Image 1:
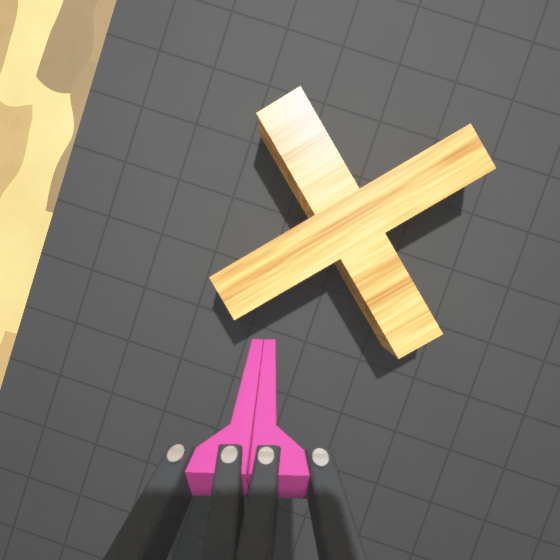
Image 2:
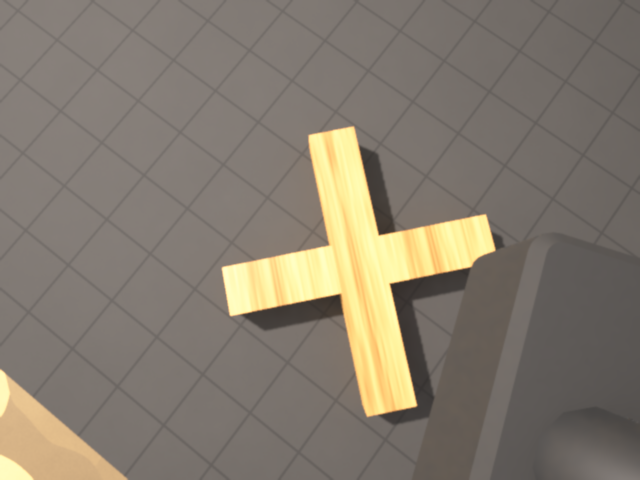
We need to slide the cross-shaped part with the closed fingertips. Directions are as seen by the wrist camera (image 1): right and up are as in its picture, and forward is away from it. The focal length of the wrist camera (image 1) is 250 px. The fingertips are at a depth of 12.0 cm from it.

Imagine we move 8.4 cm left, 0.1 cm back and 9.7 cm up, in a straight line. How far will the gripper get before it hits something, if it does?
About 1.3 cm
